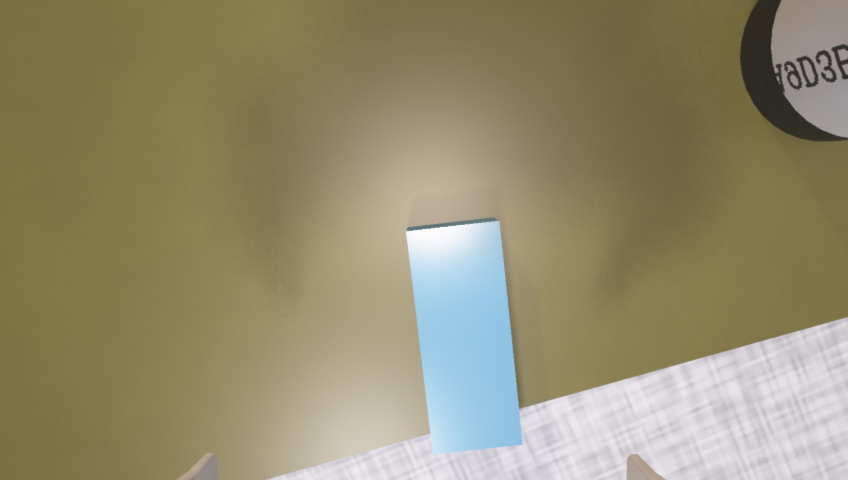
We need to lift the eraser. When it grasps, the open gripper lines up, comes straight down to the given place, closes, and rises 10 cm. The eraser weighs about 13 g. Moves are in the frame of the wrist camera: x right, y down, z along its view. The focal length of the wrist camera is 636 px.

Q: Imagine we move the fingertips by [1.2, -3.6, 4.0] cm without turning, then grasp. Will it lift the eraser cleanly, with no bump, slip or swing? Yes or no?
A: Yes

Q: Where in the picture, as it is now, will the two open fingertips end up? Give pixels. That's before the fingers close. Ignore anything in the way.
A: [312, 278] and [622, 279]

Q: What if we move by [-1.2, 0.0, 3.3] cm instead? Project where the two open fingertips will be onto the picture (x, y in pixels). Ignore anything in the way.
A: [212, 423] and [535, 424]

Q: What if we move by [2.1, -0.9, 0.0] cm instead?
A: [322, 426] and [731, 427]

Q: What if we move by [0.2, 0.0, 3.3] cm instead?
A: [268, 424] and [592, 425]

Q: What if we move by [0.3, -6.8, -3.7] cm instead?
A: [150, 73] and [733, 74]

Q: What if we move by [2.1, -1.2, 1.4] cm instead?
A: [336, 393] and [703, 394]
